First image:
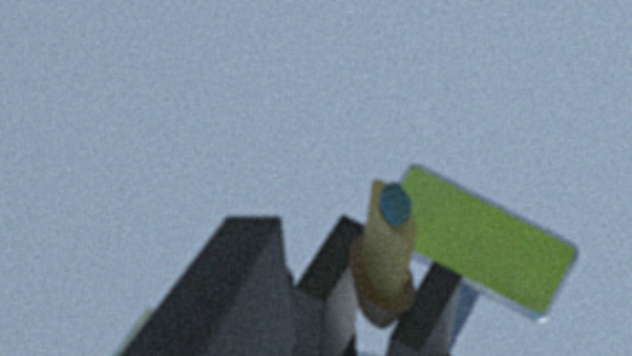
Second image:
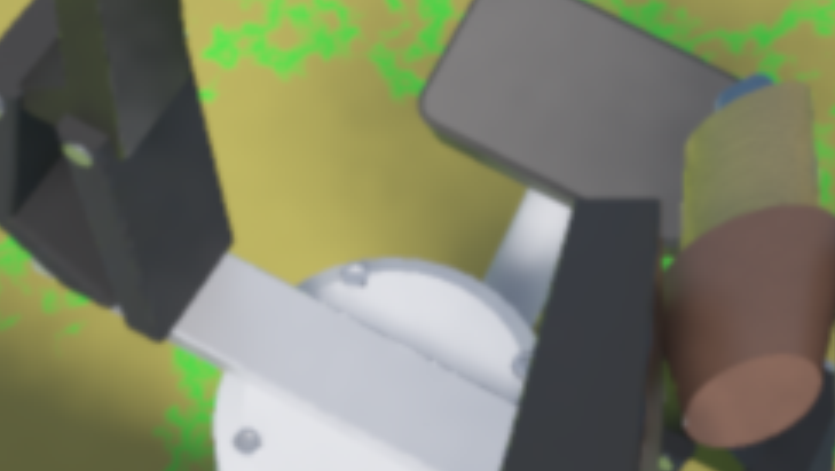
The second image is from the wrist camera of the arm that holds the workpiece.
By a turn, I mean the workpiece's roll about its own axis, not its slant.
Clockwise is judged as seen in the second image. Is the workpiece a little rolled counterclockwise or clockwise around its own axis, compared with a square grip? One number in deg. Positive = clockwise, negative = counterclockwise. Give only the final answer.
-31
